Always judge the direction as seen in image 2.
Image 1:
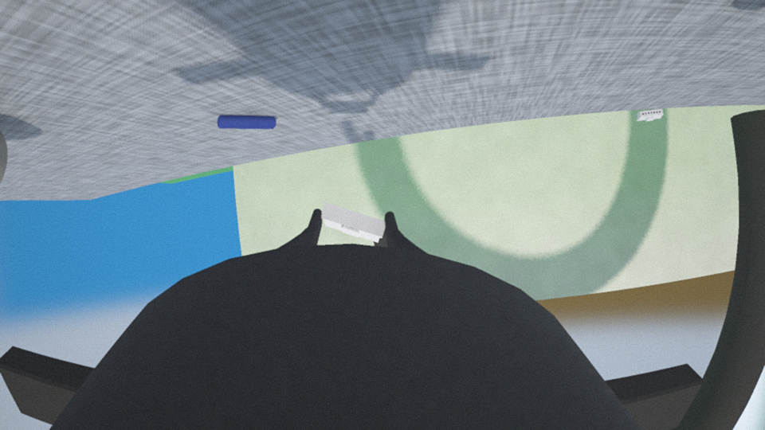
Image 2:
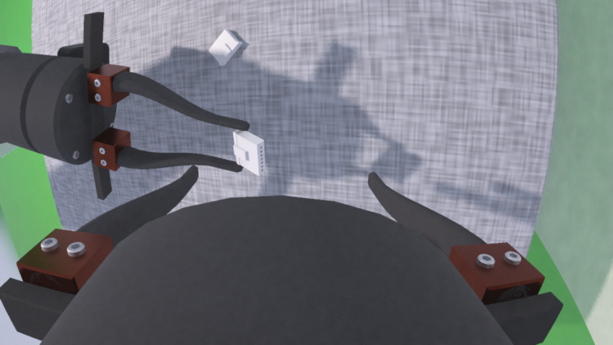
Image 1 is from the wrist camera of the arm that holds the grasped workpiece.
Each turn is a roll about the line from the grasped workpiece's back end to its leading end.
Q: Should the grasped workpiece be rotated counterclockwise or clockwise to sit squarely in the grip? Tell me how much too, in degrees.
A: 16° clockwise

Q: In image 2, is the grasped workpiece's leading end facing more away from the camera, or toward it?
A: Toward

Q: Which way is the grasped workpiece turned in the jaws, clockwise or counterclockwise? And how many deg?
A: 16° counterclockwise
